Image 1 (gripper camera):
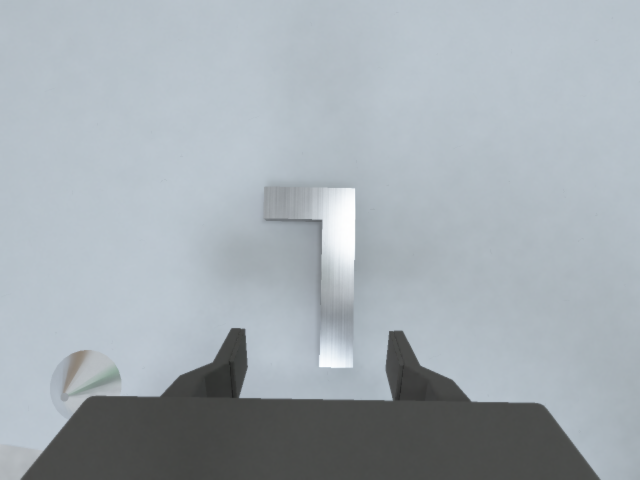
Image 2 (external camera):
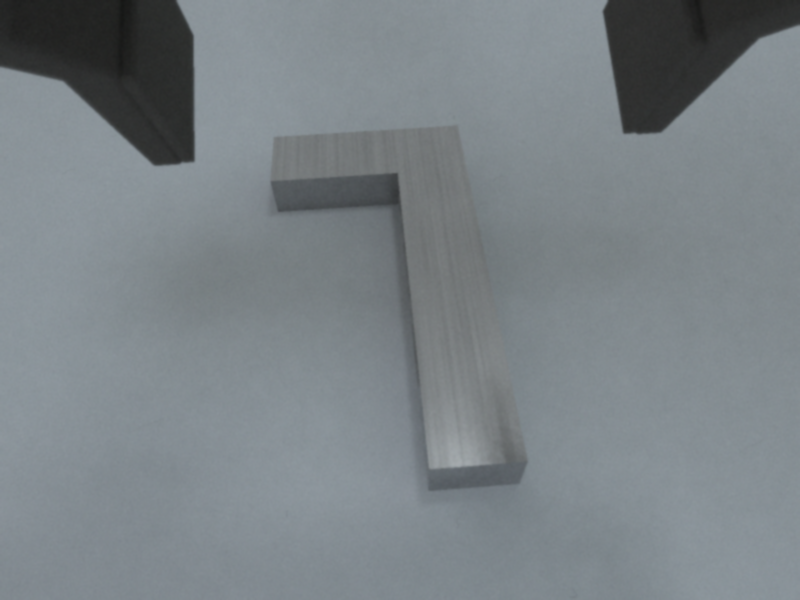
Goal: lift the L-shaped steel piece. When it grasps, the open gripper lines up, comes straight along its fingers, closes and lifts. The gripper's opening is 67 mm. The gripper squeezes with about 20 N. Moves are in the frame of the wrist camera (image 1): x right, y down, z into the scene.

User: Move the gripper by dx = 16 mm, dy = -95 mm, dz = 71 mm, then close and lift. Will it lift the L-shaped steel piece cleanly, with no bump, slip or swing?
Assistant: No.

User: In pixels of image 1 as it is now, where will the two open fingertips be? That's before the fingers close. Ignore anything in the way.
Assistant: (291, 175) and (390, 177)

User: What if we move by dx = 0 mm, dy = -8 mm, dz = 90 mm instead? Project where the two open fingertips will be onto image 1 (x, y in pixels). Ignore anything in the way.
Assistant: (272, 299) and (363, 301)

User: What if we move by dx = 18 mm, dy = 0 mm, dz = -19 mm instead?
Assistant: (280, 362) and (438, 364)
